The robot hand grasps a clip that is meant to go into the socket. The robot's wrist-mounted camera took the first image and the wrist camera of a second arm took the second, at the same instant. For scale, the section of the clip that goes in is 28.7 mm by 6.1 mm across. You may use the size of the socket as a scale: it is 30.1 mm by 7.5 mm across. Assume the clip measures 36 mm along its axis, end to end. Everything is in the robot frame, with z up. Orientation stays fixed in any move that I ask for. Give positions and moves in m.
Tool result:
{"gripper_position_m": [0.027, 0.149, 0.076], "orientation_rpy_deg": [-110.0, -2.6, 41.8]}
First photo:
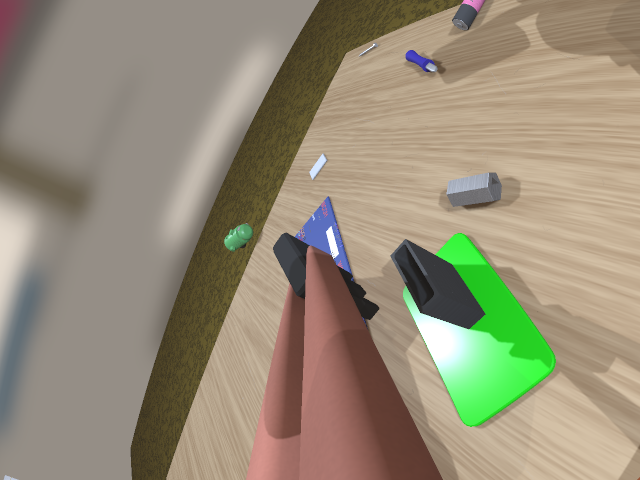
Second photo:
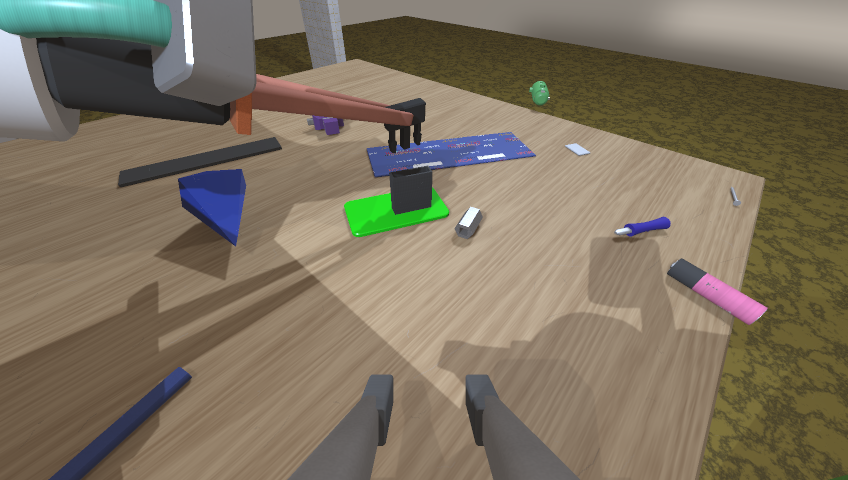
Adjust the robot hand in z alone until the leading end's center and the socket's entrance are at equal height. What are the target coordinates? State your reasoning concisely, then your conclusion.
Now at [0.027, 0.149, 0.076]
Move by [0.000, 0.000, -0.011]
x: 0.027 + 0.000 = 0.027
y: 0.149 + 0.000 = 0.149
z: 0.076 - 0.011 = 0.065
Answer: [0.027, 0.149, 0.065]
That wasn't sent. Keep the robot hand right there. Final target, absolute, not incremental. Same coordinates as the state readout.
[0.027, 0.149, 0.076]
